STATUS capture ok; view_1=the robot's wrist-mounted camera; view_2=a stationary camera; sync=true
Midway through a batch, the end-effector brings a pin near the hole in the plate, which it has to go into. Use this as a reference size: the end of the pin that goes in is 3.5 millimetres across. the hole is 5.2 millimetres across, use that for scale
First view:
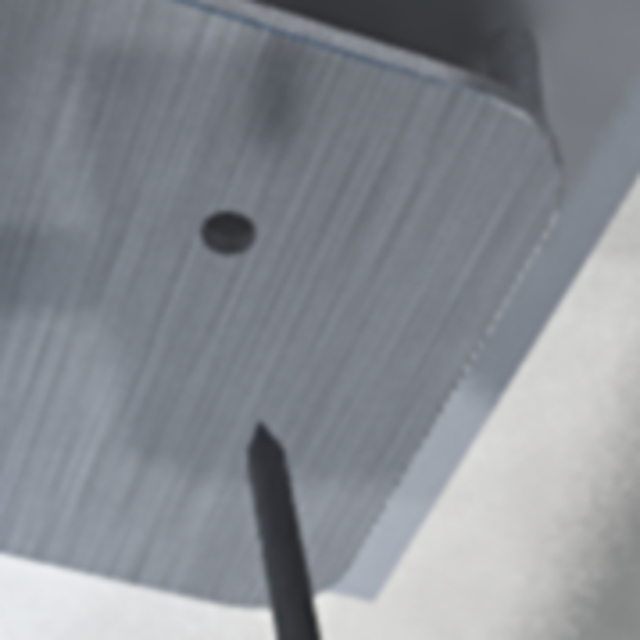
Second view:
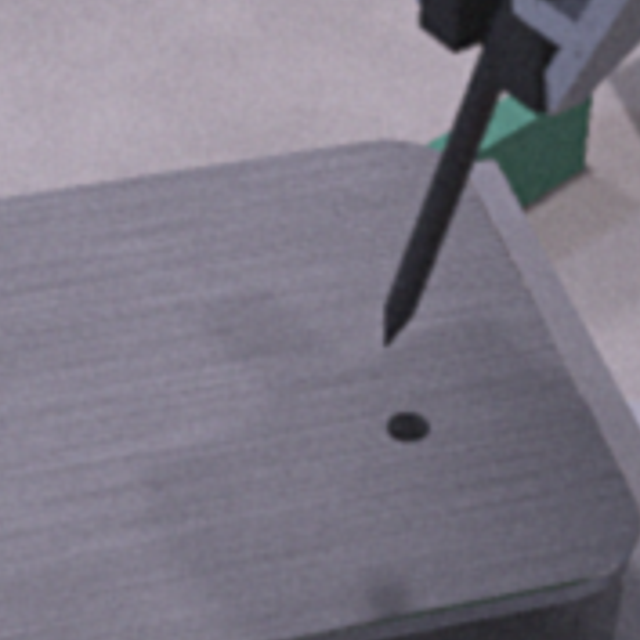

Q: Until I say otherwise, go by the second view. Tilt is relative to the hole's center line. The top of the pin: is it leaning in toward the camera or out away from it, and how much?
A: Out away from the camera, 3 degrees
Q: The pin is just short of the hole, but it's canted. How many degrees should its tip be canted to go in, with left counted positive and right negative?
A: -15°
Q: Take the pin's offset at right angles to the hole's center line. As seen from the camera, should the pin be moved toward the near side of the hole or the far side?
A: far
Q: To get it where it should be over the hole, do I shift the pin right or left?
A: right
